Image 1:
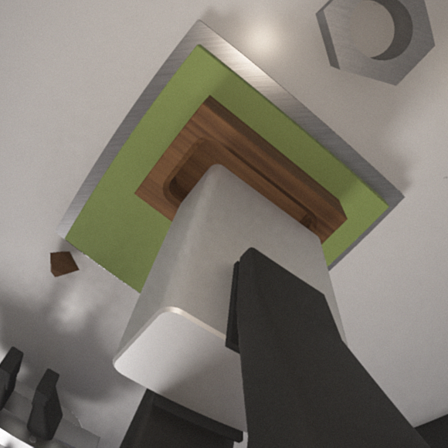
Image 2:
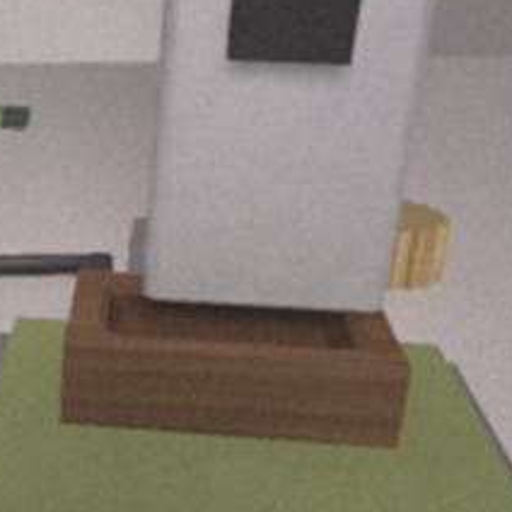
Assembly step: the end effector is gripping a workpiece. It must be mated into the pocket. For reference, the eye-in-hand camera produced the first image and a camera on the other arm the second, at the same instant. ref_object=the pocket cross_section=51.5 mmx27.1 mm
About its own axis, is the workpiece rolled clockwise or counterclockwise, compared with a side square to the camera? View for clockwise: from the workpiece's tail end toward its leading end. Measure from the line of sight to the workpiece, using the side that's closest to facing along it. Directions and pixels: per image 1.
Clockwise
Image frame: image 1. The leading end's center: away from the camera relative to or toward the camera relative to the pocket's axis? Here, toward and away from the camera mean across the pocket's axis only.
Away
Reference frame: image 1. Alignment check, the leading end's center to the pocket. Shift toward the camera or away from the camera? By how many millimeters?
3 mm toward
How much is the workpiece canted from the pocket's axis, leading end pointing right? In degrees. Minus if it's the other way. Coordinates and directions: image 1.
0
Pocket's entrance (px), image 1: (240, 207)
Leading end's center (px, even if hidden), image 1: (250, 225)
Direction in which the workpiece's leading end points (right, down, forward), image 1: [-0.01, -0.33, 0.94]
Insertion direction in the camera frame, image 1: [-0.01, -0.33, 0.94]
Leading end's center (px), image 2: (258, 286)
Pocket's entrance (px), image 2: (229, 313)
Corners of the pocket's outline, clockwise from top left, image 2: (111, 283), (342, 297), (362, 347), (105, 330)
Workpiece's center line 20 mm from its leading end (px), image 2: (269, 193)
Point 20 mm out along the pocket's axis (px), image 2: (238, 223)
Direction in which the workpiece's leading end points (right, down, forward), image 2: [-0.02, 0.91, 0.42]
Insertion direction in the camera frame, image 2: [-0.02, 0.91, 0.42]
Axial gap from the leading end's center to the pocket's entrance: 7 mm
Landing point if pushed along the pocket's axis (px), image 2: (254, 315)
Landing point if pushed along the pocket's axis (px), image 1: (251, 217)
